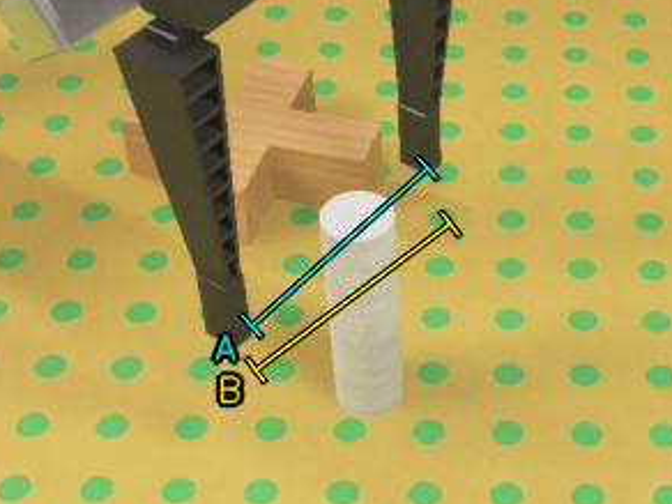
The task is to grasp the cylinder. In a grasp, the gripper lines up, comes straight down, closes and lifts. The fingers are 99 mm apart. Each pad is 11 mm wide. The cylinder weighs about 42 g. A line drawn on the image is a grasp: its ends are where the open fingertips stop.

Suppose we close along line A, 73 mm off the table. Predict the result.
It's held firmly, and lifts cleanly.
